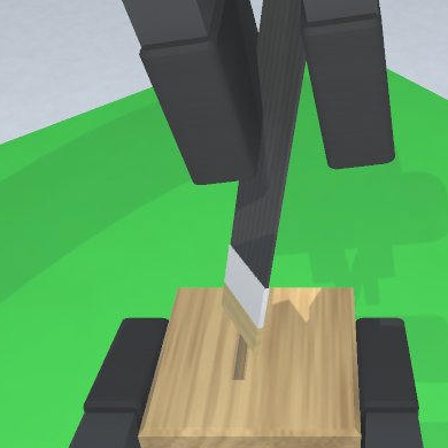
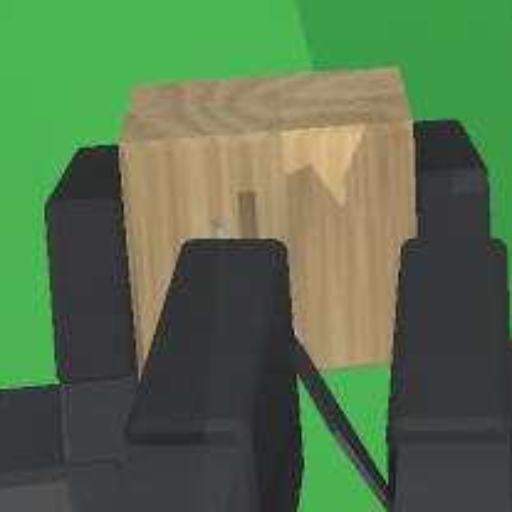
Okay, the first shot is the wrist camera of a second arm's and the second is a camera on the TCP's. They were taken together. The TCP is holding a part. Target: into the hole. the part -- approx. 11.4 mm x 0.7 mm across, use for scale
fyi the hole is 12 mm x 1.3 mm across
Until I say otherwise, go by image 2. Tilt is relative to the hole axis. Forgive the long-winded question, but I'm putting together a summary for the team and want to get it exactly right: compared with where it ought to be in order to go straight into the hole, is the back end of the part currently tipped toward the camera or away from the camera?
Toward
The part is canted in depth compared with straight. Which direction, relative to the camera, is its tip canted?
Away from the camera
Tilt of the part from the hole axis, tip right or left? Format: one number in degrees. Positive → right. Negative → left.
-9
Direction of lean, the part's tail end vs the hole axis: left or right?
Right
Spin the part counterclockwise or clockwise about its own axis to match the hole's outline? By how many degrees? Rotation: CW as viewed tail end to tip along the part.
Clockwise, 29°
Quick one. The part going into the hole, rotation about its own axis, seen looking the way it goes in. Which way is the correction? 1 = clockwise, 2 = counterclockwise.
1
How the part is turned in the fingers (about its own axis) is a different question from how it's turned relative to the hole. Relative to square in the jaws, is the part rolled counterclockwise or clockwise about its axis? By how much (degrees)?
Counterclockwise, 33°
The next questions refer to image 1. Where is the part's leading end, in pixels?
[239, 327]
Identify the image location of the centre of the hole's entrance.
[242, 343]
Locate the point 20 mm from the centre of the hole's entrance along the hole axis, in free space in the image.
[230, 232]
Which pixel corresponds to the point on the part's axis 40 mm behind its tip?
[282, 38]
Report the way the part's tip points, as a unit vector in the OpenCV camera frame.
[-0.17, 0.91, 0.38]
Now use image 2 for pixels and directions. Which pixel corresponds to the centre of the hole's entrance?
[250, 251]
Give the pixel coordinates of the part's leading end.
[247, 267]
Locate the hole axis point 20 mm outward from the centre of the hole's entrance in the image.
[248, 366]
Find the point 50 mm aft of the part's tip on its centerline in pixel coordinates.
[376, 486]
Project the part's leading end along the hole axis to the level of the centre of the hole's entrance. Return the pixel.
[247, 251]
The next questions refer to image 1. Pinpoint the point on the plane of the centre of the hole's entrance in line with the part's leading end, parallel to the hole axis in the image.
[240, 343]
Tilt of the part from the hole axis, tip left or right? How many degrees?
Left, 12°
